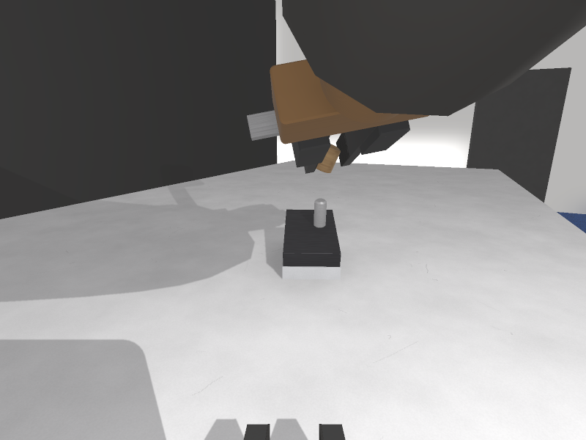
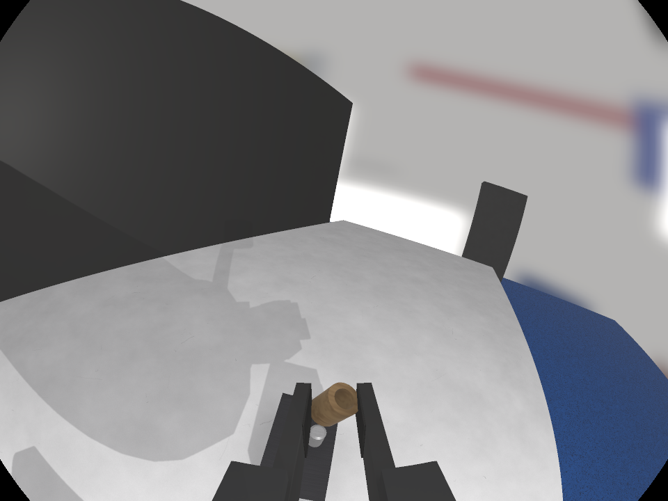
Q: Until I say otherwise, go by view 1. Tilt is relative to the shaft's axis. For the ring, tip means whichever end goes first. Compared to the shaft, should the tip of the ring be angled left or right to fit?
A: Right.
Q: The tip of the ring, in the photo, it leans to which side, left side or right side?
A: left
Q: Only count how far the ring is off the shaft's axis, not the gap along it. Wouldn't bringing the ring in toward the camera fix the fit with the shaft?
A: Yes
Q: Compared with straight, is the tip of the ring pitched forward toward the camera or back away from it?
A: The tip is pitched forward toward the camera.
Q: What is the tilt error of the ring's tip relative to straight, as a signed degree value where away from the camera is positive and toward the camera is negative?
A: -4.7°
